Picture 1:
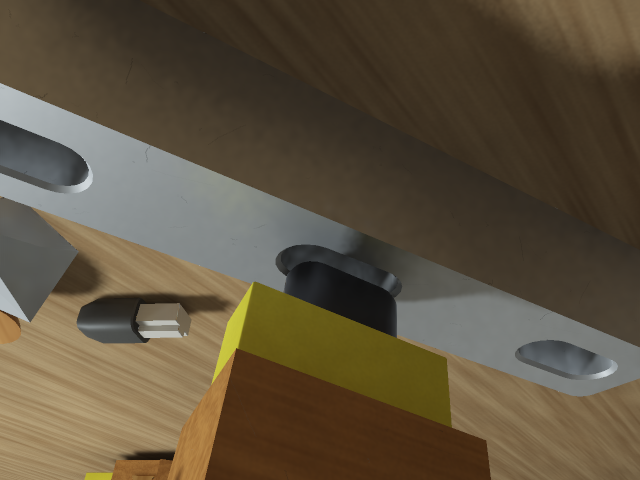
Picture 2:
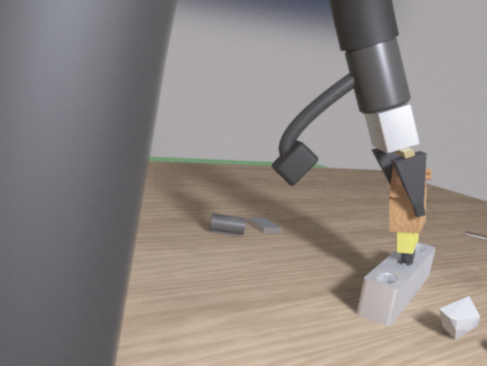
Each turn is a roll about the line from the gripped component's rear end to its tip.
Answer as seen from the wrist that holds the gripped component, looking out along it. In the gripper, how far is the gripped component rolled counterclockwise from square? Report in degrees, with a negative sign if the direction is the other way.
-25
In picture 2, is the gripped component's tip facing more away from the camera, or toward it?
Away
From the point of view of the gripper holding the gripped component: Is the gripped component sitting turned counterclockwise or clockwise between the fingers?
Clockwise
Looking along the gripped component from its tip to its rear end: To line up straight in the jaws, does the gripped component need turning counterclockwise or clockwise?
Clockwise
